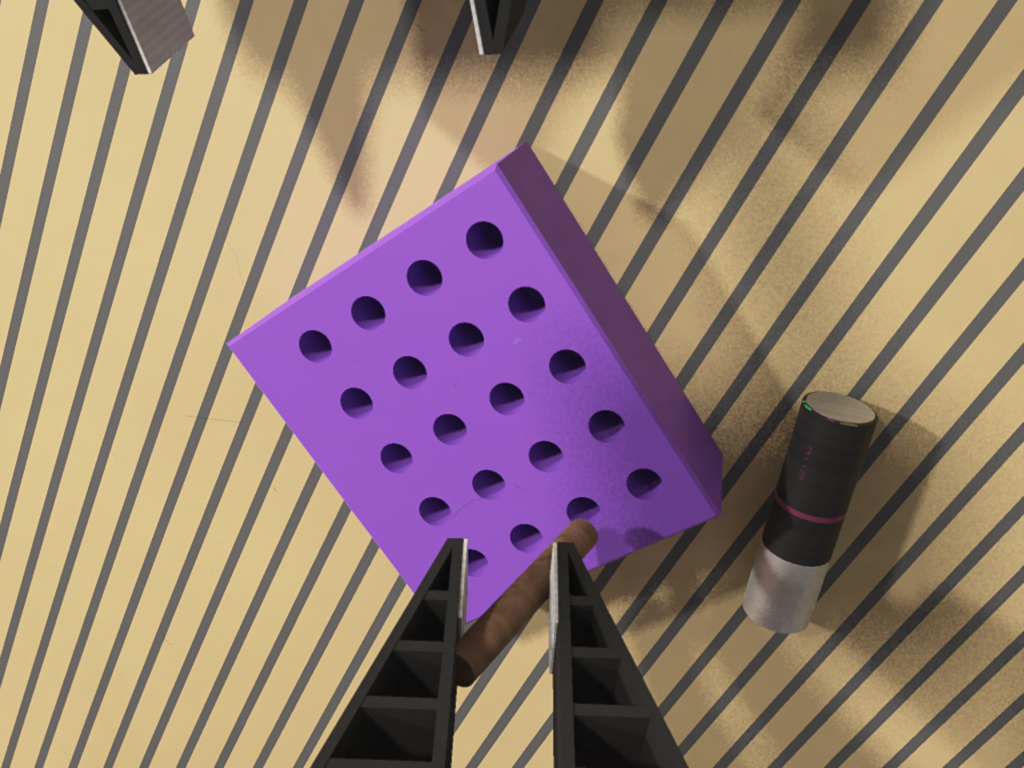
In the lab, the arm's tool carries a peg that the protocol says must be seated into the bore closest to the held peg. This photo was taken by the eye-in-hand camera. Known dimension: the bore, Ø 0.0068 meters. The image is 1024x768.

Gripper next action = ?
Swing the peg's back end 17° to the right and 5° toward the viewer, pivoting on its tip. Move the peg 1 mm to the left and 1 mm away from the viewer. Then slide it straight in.
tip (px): (583, 533)
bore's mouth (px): (583, 512)
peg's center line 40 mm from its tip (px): (463, 663)
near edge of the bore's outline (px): (587, 497)
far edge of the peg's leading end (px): (580, 545)
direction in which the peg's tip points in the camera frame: [0.51, -0.36, 0.78]
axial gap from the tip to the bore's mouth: 8 mm
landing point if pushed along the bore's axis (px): (589, 509)
